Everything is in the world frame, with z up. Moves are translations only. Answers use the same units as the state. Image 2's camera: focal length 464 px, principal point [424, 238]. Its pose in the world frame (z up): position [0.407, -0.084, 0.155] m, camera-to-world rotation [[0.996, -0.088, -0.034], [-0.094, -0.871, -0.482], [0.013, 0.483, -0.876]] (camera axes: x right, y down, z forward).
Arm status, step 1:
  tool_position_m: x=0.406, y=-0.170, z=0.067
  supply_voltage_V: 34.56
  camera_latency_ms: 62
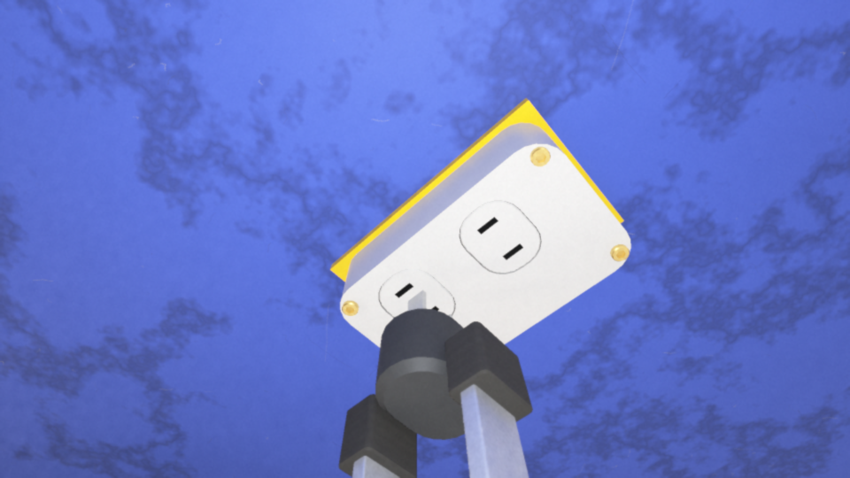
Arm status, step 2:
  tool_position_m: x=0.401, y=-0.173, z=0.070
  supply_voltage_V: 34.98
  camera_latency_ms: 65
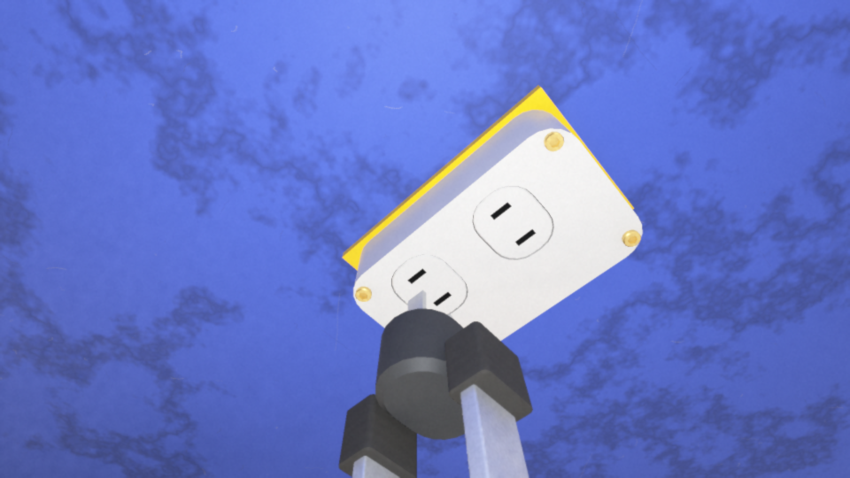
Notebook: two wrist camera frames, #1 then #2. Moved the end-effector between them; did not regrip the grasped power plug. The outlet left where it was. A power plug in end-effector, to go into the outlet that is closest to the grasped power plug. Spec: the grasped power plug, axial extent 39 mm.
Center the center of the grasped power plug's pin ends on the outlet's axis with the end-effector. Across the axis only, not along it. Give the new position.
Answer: x=0.401, y=-0.173, z=0.070
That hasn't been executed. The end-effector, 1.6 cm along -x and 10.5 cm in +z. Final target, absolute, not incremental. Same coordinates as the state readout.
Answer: x=0.385, y=-0.173, z=0.175
